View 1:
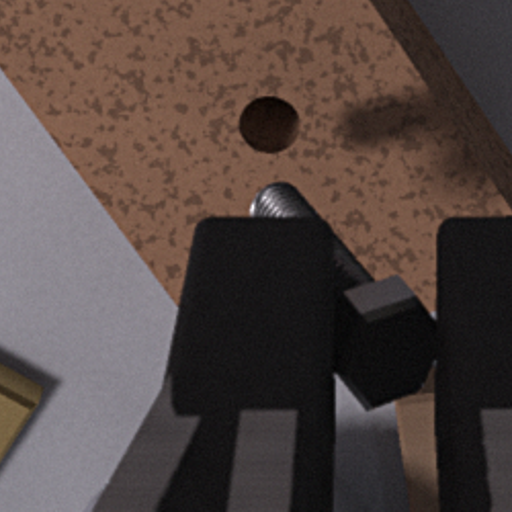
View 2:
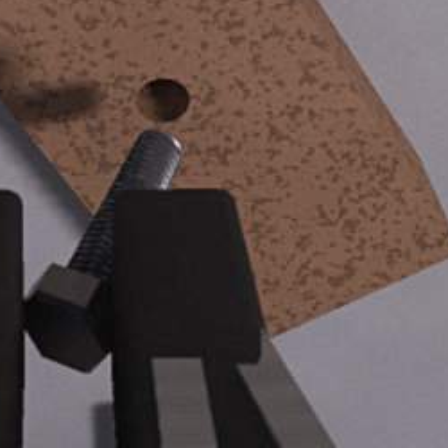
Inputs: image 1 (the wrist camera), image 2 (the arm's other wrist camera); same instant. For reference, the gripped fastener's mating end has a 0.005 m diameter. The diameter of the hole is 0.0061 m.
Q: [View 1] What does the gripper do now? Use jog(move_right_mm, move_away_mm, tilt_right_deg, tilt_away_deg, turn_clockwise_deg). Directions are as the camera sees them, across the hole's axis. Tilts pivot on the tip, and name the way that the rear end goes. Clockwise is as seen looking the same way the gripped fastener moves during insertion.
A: jog(-1.6, -2.2, -25, 7, 0)
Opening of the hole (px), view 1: (269, 124)
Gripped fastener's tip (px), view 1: (275, 206)
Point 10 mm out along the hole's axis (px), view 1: (260, 179)
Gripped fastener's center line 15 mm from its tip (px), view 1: (343, 293)
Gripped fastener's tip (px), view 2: (160, 147)
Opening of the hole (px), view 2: (162, 100)
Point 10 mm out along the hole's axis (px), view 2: (172, 164)
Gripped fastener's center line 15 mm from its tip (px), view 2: (102, 257)
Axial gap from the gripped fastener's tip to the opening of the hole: 10.3 mm
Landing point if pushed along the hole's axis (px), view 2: (152, 82)
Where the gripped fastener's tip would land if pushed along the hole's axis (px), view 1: (282, 147)
